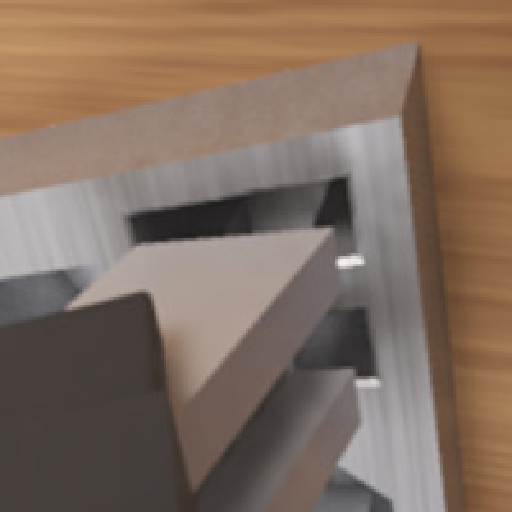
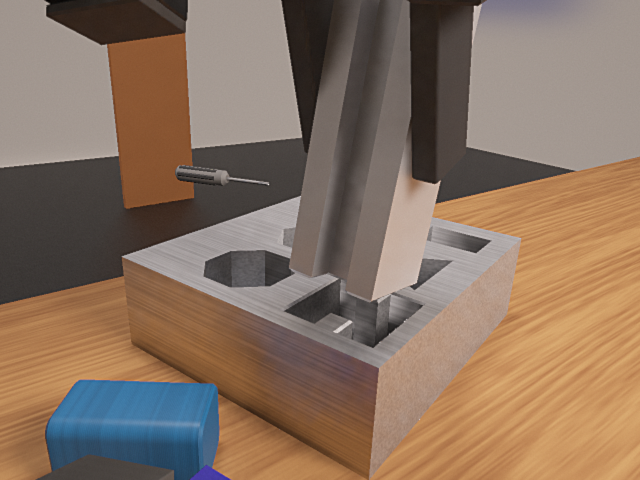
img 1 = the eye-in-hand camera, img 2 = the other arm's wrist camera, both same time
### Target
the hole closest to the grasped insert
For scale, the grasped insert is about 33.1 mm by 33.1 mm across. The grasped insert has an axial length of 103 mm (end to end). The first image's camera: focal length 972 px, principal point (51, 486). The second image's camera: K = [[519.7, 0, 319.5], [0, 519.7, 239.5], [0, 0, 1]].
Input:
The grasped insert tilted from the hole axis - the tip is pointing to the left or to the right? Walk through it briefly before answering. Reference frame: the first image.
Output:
Tip at (251, 330)
20 mm back along its center line: (201, 390)
If it were straight, that would be at (225, 393)
The difference has a component of 23.4 px to the left
At about 6.7 px/mm, that's 23.4 / 6.7 = 3.5 mm
Its tail end leans asin(3.5 / 20) = 10° that way, so its tip points to the right
Answer: right
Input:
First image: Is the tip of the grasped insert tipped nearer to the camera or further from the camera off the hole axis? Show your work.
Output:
Tip at (251, 330)
20 mm back along its center line: (201, 390)
If it were straight, that would be at (225, 393)
The difference has a component of 6.7 px further from the camera
At about 5.58 px/mm, that's 6.7 / 5.58 = 1.2 mm
Its tail end leans asin(1.2 / 20) = 3° that way, so its tip points nearer to the camera
Answer: nearer
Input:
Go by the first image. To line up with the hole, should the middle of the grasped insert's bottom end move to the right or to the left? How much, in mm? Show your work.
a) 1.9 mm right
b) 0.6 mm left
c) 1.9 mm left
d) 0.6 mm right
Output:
Tip at (251, 330), hole at (251, 299)
Gap along the axis ≈ 12.0 mm
Pushed straight in, it lands at (264, 297)
Its miss has a component of 11.0 px to the right
Scale that way ≈ 5.79 px/mm
Offset = 11.0 / 5.79 = 1.9 mm
Answer: c
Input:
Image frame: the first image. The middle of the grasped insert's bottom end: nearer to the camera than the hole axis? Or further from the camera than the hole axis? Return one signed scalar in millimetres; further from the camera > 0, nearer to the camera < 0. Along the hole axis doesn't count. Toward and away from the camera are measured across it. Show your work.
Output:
The first image: tip at (251, 330), hole at (251, 299)
The second image: tip at (353, 278), hole at (354, 306)
Let g be the gap along the axis, d the offset away from the first image's camera, and s the offset to the right in the first image
s ≈ 1.9 mm
In the first image it looks 4.5 mm out along the axis: 0.48 g + 0.88 d - 0.01 s = 4.5
In the second image it looks 9.6 mm out along the axis: 0.88 g + 0.42 d - 0.22 s = 9.6
Solving: g = 12.1 mm, d = -1.5 mm
Answer: -1.5
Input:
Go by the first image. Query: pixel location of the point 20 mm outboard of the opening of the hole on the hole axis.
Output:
(227, 356)
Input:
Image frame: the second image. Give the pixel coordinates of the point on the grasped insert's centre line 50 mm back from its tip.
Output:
(382, 136)
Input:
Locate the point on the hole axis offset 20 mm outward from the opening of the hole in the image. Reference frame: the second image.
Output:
(358, 255)
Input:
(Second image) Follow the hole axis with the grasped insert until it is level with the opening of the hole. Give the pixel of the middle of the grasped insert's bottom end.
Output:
(351, 308)
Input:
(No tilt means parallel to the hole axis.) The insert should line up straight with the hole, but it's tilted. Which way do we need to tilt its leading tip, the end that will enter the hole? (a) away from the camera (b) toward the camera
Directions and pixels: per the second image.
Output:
a
